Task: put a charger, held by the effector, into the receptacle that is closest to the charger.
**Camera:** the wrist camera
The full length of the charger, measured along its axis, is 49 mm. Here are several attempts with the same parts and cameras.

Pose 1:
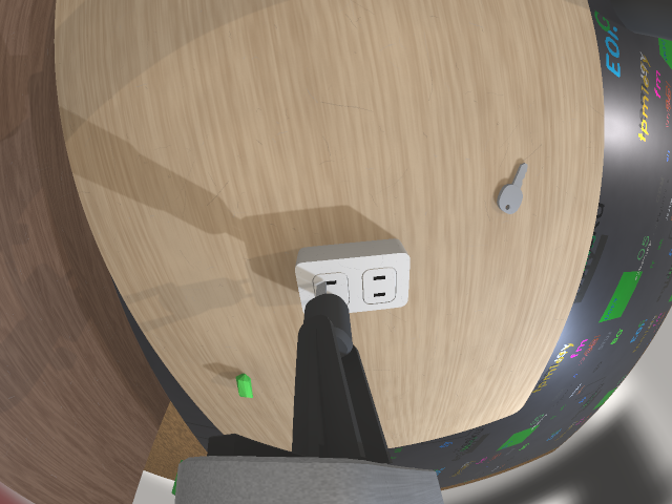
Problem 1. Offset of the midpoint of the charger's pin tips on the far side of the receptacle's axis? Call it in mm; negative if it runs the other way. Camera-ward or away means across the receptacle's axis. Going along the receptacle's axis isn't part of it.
-0.8
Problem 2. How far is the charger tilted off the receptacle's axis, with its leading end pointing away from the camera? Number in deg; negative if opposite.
0.0
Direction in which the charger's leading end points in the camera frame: [-0.02, -0.44, 0.90]

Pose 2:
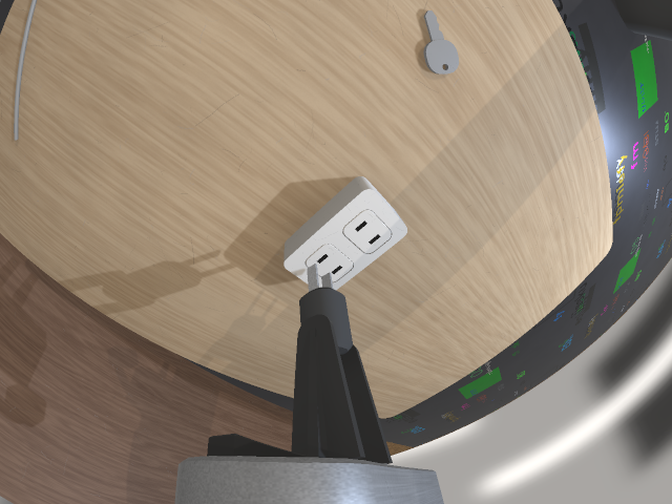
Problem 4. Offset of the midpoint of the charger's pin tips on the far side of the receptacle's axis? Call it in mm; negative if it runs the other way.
-3.2
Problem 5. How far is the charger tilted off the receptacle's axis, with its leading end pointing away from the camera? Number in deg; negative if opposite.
-16.4
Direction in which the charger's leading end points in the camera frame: [-0.12, -0.78, 0.62]

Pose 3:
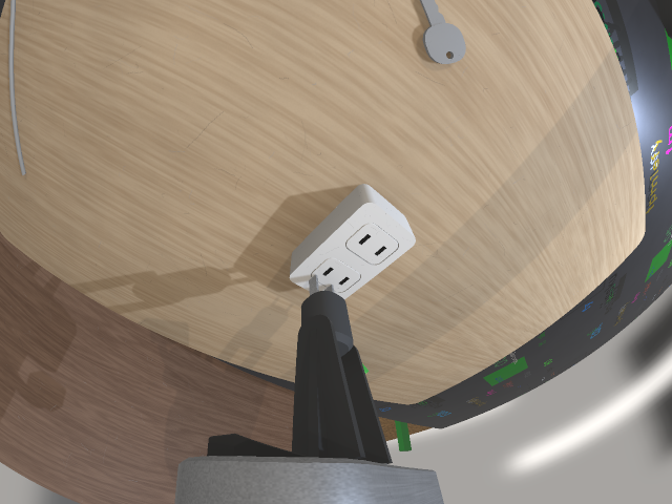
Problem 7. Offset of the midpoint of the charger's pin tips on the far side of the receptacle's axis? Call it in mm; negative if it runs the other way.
4.2
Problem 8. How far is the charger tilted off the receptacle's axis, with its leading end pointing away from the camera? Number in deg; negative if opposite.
3.8
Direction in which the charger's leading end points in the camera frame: [-0.10, -0.58, 0.80]

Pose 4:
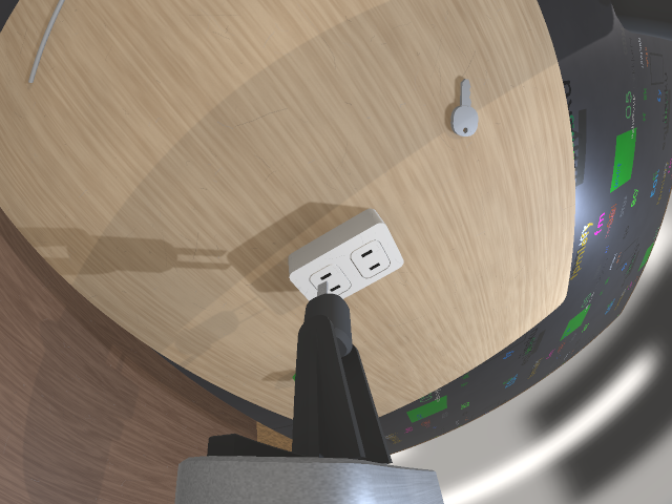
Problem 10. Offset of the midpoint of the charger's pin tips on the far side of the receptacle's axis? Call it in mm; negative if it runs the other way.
-3.8
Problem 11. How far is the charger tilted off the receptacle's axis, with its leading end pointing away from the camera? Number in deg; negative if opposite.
9.0
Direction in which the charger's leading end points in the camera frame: [0.00, -0.45, 0.89]
